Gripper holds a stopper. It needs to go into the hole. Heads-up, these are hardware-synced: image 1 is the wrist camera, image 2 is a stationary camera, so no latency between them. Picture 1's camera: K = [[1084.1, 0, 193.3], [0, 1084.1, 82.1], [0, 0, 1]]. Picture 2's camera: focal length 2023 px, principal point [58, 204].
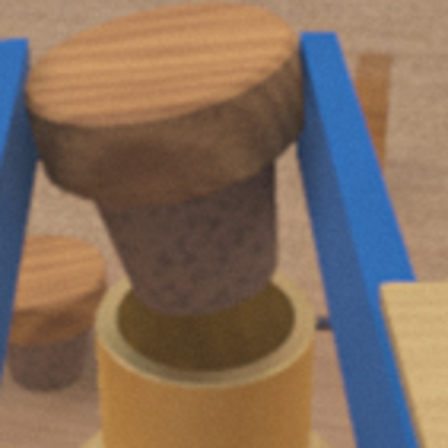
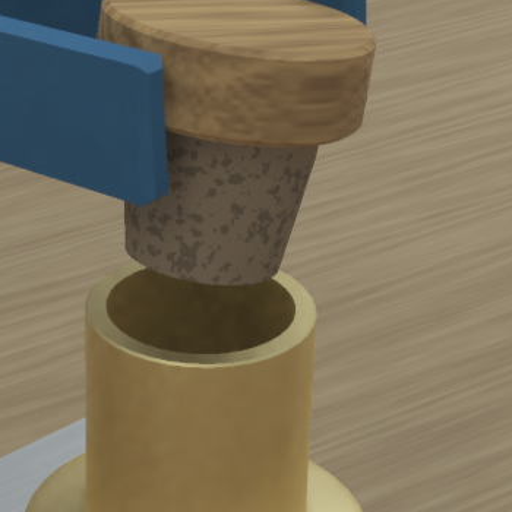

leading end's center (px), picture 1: [204, 268]
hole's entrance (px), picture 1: [205, 313]
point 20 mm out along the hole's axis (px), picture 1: [205, 212]
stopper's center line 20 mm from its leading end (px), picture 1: [181, 165]
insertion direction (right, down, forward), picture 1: [0.01, 0.91, 0.41]
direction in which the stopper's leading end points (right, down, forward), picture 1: [0.19, 0.90, 0.40]
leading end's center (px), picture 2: [201, 255]
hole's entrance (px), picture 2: [200, 305]
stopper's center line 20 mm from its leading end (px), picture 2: [220, 136]
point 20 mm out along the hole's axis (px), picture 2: [203, 194]
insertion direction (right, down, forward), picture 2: [0.01, 0.89, 0.45]
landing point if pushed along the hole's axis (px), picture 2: [200, 305]
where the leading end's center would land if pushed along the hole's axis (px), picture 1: [205, 313]
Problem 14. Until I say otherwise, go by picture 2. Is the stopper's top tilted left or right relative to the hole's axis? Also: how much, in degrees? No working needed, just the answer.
7° right
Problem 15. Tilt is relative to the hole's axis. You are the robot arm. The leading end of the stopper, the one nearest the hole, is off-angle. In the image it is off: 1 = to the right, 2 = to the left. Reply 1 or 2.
2
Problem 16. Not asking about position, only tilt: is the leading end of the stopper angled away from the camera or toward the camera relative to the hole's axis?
toward
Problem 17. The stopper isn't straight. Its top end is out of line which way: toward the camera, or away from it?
away
